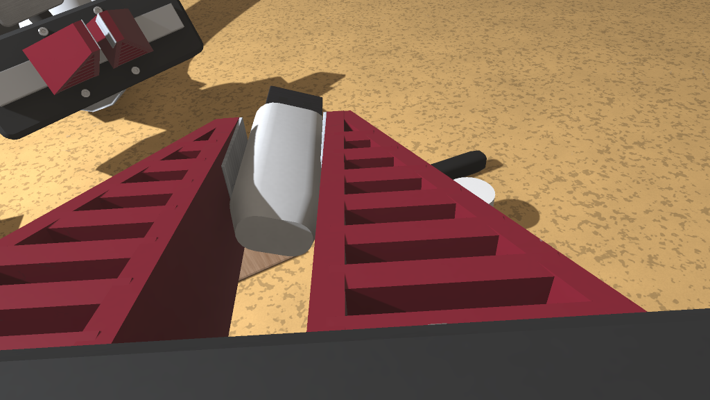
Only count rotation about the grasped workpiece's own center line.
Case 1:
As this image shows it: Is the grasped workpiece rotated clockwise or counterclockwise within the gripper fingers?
Clockwise

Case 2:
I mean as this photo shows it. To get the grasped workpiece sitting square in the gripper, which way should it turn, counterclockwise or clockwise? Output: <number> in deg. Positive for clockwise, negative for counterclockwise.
-18

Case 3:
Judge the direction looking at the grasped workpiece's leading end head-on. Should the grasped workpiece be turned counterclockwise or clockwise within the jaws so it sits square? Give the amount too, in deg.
18° clockwise
